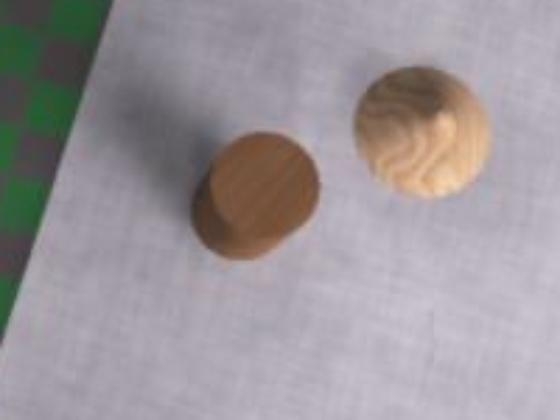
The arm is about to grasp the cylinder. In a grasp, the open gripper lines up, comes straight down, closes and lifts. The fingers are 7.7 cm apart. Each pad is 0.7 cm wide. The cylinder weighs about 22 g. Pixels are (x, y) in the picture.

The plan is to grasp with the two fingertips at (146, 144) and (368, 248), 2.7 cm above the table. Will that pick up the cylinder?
Yes.
